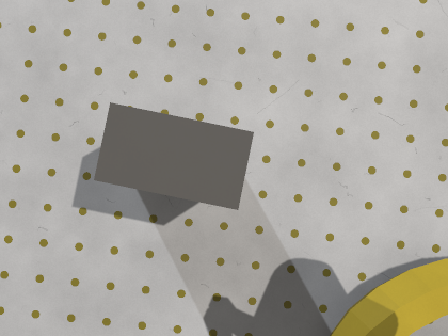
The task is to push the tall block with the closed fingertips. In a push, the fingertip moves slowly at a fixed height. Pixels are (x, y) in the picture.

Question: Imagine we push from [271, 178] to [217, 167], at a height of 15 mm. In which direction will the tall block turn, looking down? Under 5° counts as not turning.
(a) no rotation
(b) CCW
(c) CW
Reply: a
